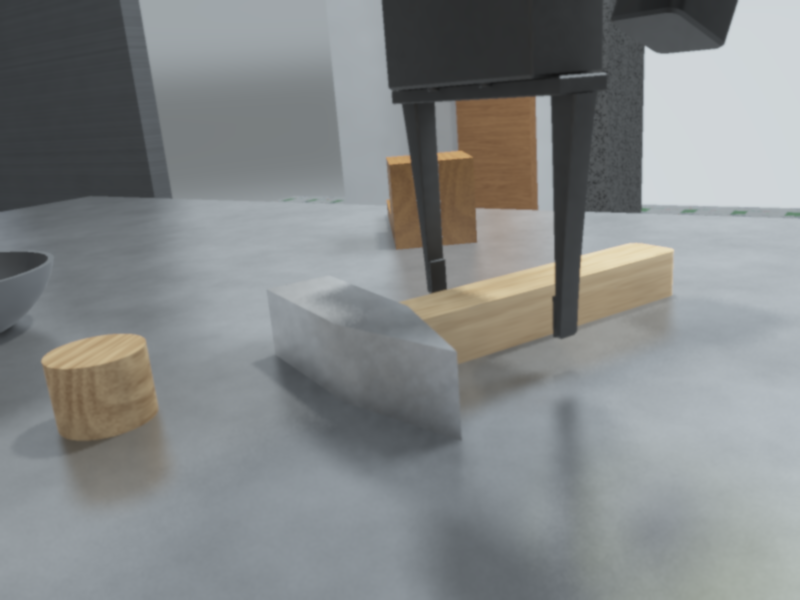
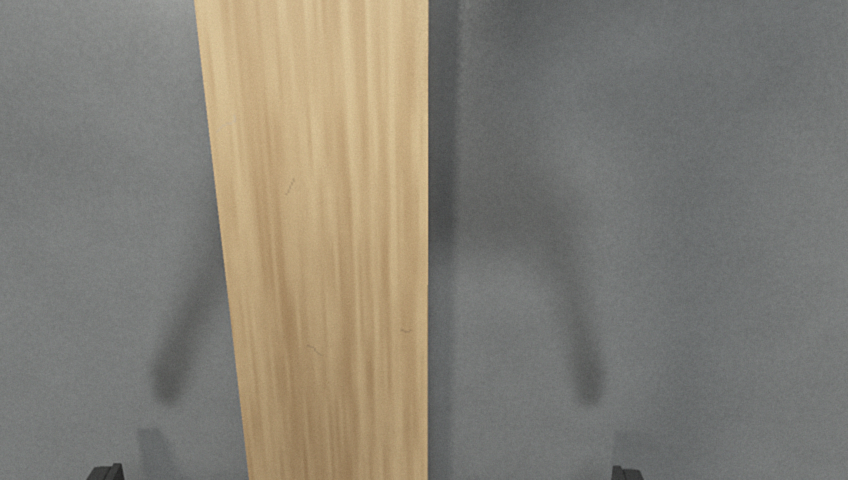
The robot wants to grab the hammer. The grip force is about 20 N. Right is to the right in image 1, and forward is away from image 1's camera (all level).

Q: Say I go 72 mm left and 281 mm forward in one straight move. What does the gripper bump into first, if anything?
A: The hammer
